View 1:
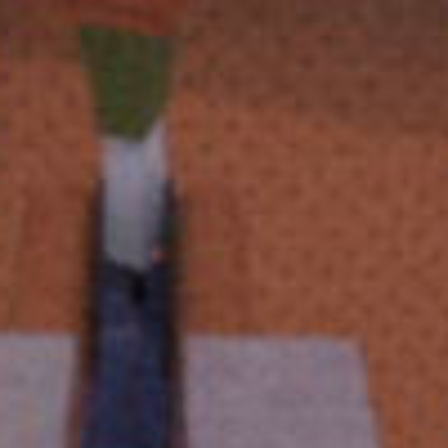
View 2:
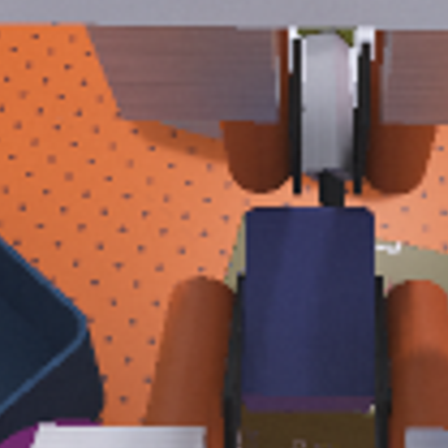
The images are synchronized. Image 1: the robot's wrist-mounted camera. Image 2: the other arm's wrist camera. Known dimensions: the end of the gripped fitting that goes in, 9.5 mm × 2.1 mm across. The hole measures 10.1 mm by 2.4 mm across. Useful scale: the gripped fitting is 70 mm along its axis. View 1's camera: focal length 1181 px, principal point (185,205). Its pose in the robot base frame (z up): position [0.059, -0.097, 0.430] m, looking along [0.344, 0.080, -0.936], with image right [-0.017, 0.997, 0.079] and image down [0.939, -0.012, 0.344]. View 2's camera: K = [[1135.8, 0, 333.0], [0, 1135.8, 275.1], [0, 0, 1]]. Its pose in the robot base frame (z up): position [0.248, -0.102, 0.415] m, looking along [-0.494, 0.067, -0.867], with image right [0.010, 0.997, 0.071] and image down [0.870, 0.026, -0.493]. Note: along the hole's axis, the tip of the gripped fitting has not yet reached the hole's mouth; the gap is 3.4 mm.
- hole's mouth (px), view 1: (137,290)
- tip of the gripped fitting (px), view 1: (138,268)
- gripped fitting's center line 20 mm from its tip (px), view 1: (135,176)
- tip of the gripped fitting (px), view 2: (330,207)
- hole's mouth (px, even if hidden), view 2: (330,223)
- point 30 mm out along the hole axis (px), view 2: (332,65)
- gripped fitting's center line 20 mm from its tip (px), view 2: (328,99)
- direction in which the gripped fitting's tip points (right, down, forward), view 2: [0.02, 0.99, -0.16]
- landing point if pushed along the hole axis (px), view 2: (330,226)
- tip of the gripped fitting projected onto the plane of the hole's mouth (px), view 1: (137,283)
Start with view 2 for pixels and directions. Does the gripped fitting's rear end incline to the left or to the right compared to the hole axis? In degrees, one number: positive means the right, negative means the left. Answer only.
-2
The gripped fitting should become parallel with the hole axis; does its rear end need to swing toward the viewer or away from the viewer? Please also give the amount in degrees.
5 degrees away
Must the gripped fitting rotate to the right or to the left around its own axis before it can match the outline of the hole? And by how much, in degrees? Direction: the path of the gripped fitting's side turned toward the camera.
Unclear from this view: probably between 14 degrees right and 43 degrees right. A closer look or another angle would help.
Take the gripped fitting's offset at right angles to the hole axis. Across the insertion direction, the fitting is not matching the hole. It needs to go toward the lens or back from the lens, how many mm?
Toward the lens, 1.9 mm.
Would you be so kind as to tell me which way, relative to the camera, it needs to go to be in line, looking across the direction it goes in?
Toward the camera
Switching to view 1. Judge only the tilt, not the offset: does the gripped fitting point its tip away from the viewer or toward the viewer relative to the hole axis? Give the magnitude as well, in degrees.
5 degrees away
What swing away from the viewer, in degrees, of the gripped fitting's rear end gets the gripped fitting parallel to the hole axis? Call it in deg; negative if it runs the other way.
5
